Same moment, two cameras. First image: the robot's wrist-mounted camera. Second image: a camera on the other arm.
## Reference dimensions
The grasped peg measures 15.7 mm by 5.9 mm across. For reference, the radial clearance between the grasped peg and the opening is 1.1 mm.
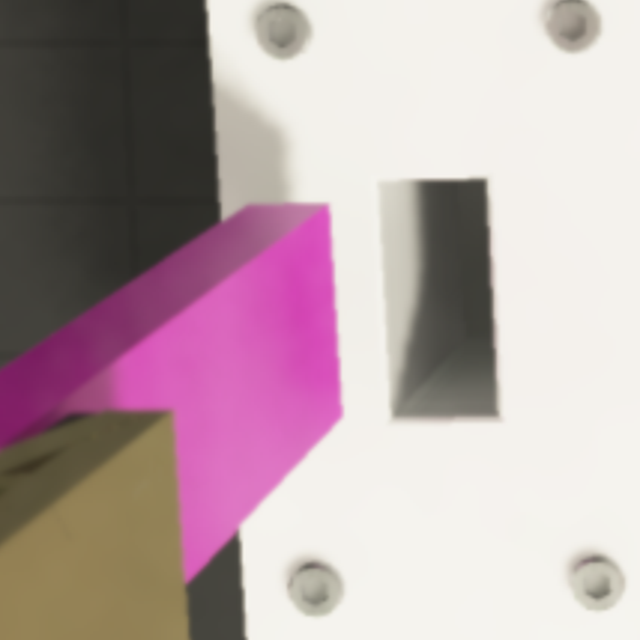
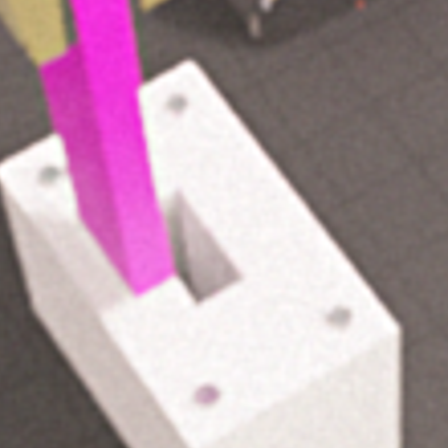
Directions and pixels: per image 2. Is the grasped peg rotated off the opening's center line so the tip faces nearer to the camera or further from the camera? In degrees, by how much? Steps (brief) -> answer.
Tip at (124, 248)
50 mm back along its center line: (82, 41)
If it were straight, that would be at (82, 31)
The difference has a component of 10.2 px nearer to the camera
At about 7.0 px/mm, that's 10.2 / 7.0 = 1.5 mm
Its back end leans asin(1.5 / 50) = 2° that way, so its tip points further from the camera
Answer: 2° further
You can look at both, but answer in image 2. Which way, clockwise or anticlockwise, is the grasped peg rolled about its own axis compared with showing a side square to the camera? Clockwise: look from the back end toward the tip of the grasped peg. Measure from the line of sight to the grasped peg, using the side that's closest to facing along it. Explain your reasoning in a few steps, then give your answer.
Across its tip, its midline runs from (106, 258) to (143, 237)
Square to the camera, that would run from (103, 252) to (146, 243)
So it's rolled about 21° anticlockwise
Answer: Anticlockwise
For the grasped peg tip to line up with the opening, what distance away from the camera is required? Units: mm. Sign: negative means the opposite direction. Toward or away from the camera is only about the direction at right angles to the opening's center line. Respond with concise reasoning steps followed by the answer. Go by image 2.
Image 2: tip at (124, 248), opening at (186, 245)
Image 1: tip at (296, 311), opening at (437, 299)
Let g be the gap along the axis, d the offset away from image 2's camera, and s the offset to the right in image 2
s ≈ -8.3 mm
In image 2 it looks 0.9 mm out along the axis: 0.51 g + 0.86 d + 0.02 s = 0.9
In image 1 it looks 7.7 mm out along the axis: 0.24 g - 0.88 d - 0.41 s = 7.7
Solving: g = 7.1 mm, d = -3.0 mm
Answer: 3.0
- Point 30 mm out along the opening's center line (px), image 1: (355, 378)
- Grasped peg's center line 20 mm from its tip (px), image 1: (224, 372)
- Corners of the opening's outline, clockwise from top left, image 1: (376, 180), (486, 178), (498, 417), (389, 419)
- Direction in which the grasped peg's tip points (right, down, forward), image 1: [0.01, -0.18, 0.98]
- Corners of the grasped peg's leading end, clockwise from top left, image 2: (76, 216), (113, 195), (174, 279), (136, 301)
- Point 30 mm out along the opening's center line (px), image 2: (168, 126)
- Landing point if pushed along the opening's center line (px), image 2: (129, 273)
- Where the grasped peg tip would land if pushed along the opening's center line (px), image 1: (317, 294)
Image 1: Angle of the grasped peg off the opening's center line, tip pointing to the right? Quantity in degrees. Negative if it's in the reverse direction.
1
